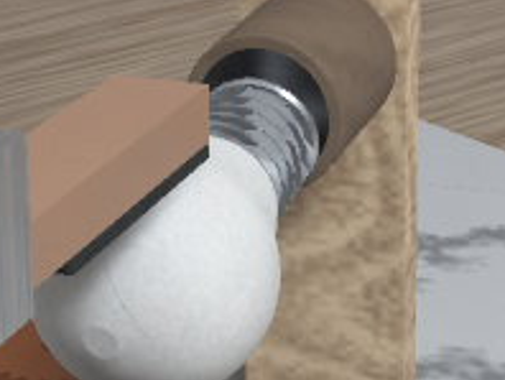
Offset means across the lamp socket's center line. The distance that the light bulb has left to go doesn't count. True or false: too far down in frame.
True
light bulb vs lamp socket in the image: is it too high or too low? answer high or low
low
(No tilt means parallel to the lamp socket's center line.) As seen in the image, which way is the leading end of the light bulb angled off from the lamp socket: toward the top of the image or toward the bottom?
top
